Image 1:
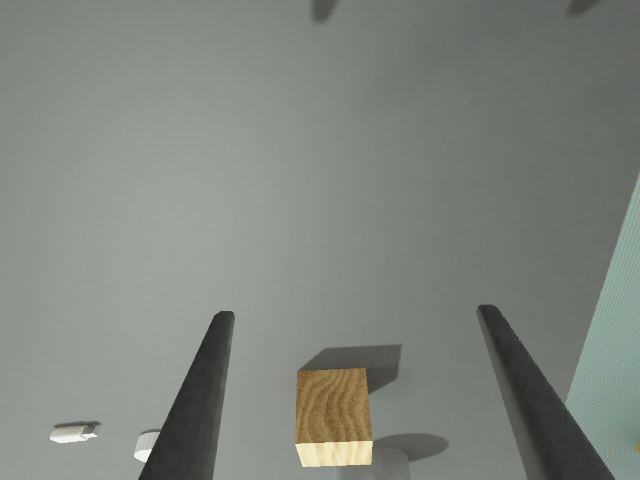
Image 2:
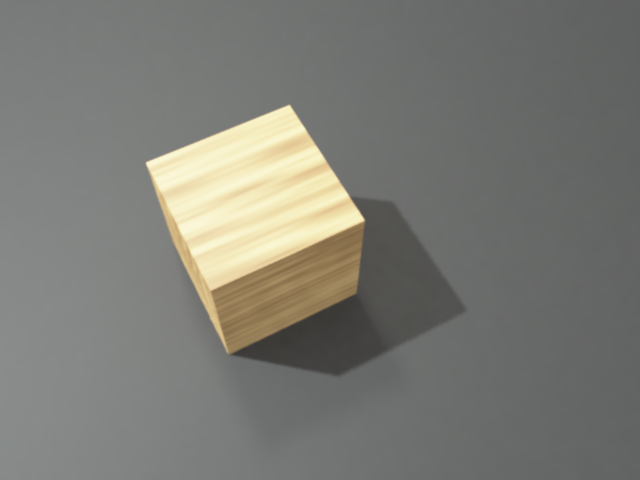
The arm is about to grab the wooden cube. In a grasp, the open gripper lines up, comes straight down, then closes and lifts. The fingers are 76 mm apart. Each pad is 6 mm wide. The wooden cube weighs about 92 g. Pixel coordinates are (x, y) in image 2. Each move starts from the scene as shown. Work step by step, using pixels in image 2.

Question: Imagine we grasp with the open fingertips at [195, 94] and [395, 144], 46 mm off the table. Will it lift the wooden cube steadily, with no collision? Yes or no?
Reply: Way in: clear.
The fingers overlap it by 8 mm from their tips.
They meet a corner or a slope.
That's too steep for friction to hold.
Answer: No

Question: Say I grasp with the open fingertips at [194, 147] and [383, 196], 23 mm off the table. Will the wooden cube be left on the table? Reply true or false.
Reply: Way in: clear.
The fingers overlap it by 30 mm from their tips.
They meet a corner or a slope.
That's too steep for friction to hold.
Answer: true
